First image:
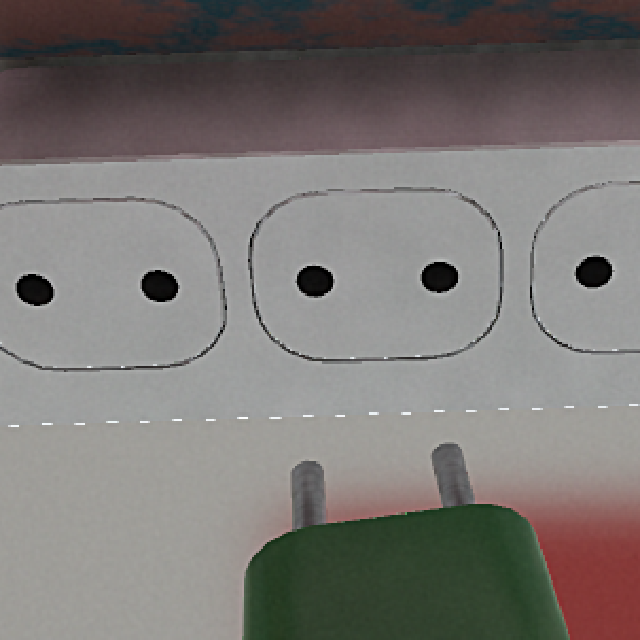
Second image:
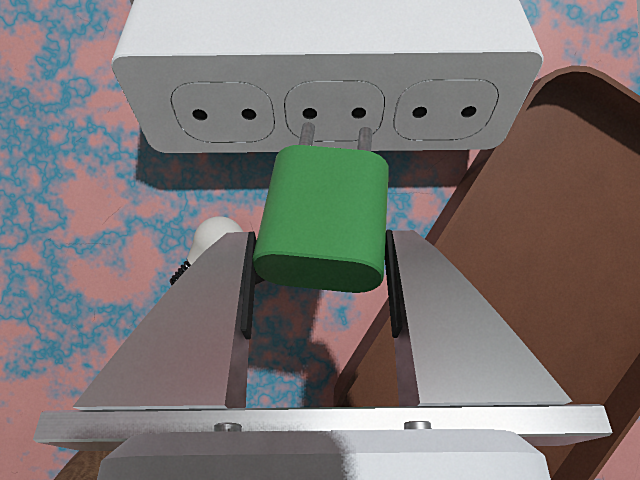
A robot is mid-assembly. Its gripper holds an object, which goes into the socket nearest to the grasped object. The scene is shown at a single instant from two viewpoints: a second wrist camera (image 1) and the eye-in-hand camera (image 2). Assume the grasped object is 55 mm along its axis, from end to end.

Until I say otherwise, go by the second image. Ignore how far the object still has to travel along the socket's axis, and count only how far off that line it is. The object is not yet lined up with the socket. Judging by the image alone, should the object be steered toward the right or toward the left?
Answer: Toward the left
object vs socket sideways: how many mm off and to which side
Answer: 0.9 mm, right
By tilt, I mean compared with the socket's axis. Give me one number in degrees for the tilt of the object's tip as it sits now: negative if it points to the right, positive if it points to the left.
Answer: -7.3°
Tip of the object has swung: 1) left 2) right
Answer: 2
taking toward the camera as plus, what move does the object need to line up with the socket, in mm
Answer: -14.3 mm
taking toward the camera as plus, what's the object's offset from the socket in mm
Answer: +14.3 mm
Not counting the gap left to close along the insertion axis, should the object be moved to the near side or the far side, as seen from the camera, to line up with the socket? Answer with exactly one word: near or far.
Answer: far
